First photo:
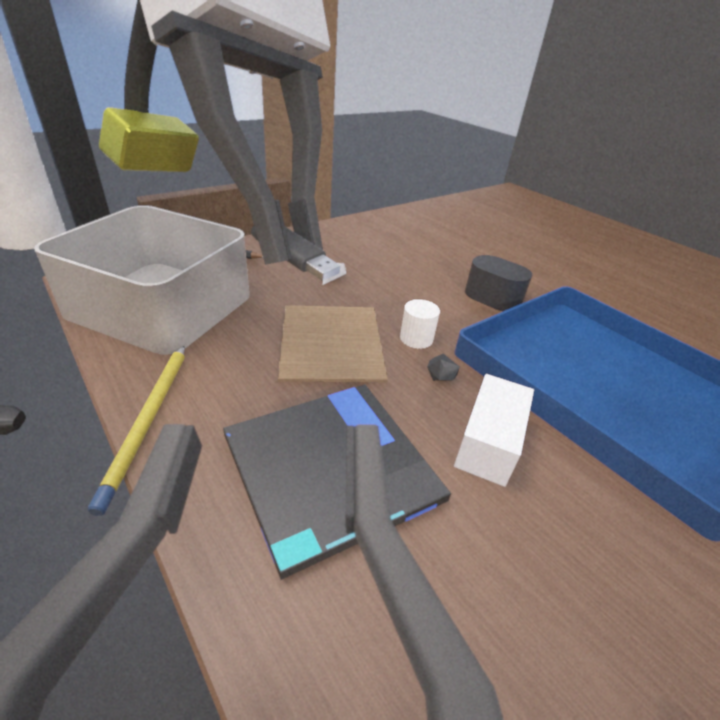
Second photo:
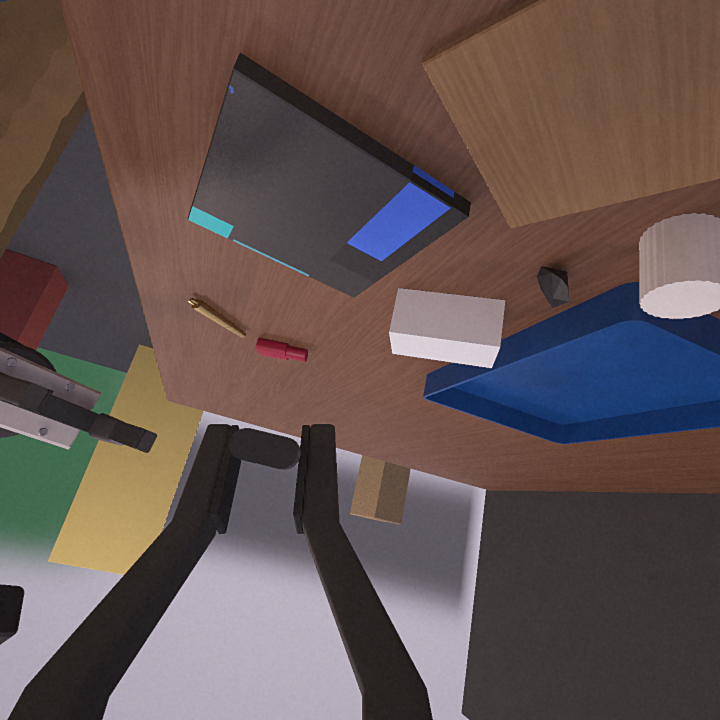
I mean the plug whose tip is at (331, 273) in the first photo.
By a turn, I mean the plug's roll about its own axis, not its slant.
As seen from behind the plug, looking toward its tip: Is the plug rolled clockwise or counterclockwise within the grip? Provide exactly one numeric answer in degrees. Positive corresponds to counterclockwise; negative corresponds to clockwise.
-13
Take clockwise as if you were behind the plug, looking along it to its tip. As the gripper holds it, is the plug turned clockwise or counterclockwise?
clockwise
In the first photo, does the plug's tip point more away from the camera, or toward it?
toward
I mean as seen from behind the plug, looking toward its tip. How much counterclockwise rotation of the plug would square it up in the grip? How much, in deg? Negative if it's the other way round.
13
